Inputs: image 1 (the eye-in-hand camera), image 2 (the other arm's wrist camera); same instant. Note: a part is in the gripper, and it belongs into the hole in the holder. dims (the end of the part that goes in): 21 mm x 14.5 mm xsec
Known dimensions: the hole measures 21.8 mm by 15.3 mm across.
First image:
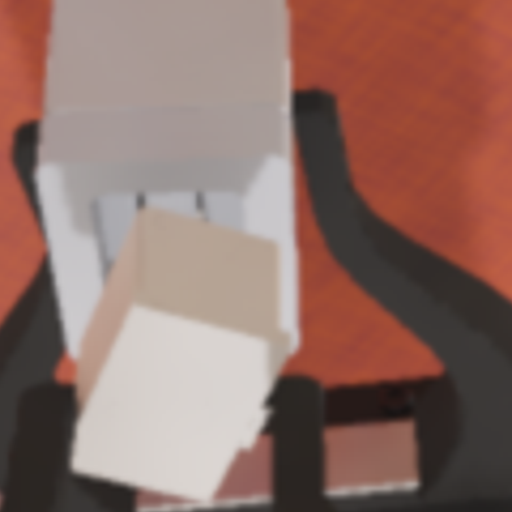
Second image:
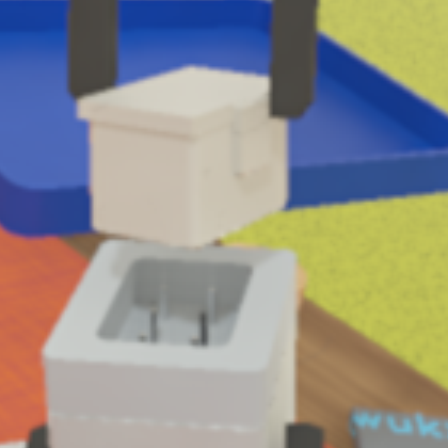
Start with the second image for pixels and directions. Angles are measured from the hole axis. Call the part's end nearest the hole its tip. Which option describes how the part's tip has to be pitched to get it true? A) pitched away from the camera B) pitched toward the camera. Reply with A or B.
A

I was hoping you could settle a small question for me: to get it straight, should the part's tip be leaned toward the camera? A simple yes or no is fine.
No

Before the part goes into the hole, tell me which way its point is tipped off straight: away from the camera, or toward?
Toward

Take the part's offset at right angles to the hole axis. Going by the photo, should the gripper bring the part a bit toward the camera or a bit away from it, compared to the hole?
A bit toward the camera, 5 mm.

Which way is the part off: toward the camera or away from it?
Away from the camera, 5 mm.

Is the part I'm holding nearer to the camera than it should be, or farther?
It's farther than it should be.

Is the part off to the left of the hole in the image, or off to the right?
It's off to the right.

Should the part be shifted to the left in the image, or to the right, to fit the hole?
It should be shifted to the left.

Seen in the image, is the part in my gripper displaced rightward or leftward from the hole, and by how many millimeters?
Rightward, 2 mm
